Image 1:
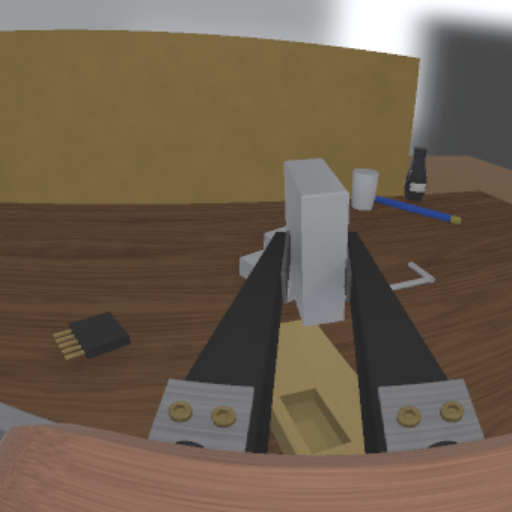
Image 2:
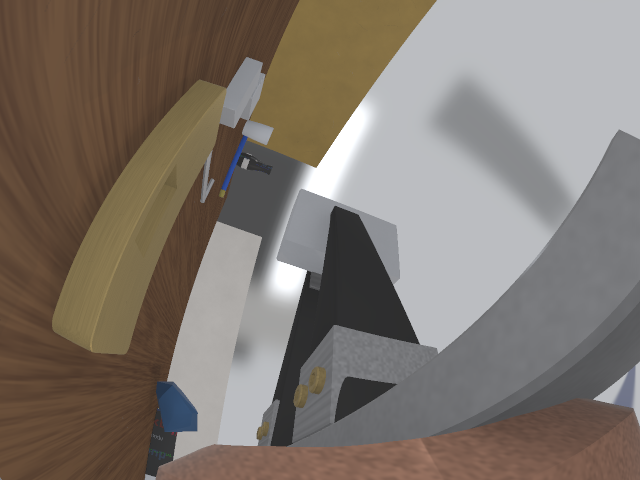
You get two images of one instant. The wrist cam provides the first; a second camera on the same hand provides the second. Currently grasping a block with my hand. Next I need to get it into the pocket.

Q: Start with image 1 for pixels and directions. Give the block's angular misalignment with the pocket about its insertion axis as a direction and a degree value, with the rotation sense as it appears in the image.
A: clockwise 11 deg
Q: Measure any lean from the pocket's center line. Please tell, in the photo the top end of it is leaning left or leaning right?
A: left
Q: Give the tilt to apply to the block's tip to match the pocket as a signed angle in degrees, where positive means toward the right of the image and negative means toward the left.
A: -5°
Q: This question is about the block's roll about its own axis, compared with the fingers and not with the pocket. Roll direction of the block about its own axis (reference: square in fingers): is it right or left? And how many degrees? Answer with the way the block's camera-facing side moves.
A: Right, 13°
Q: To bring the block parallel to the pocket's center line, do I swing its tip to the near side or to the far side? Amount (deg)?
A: Near side, 7°
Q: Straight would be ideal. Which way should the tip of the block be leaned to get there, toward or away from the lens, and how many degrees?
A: Toward the lens, 7°
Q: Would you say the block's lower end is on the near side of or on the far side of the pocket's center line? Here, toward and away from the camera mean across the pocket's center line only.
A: Far side
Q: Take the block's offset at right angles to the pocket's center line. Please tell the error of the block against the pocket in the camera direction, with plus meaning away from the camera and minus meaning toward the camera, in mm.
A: +15.7 mm
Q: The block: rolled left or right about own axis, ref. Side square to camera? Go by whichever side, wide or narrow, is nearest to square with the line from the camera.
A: Right
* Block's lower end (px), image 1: (313, 297)
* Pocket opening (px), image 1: (313, 418)
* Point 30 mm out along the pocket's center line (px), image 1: (320, 366)
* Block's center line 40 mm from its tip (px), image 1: (313, 199)
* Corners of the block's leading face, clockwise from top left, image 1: (289, 277), (321, 273), (341, 320), (305, 326)
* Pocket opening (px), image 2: (158, 210)
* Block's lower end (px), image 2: (288, 222)
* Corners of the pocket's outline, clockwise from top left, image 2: (176, 163), (176, 188), (143, 258), (134, 240)
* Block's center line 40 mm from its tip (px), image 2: (374, 252)
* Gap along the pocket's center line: 0.0496 m
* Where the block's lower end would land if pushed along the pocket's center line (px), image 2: (176, 181)
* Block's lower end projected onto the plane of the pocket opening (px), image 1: (303, 390)
